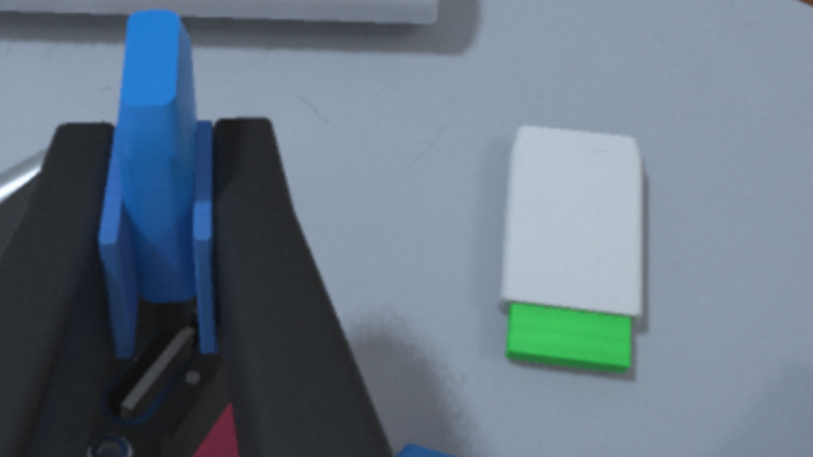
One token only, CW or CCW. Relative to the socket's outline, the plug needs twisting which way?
CW

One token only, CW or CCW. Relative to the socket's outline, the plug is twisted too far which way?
CCW

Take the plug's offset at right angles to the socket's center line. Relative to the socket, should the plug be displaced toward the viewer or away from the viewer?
Toward the viewer

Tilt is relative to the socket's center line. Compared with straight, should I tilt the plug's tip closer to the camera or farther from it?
Closer to the camera.

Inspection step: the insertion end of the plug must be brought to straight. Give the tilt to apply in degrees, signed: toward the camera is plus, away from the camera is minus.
5.7°

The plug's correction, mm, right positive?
-1 mm

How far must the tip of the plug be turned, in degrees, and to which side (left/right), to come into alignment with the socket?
7.4 degrees, left

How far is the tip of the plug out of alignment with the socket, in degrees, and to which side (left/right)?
7.4 degrees, right
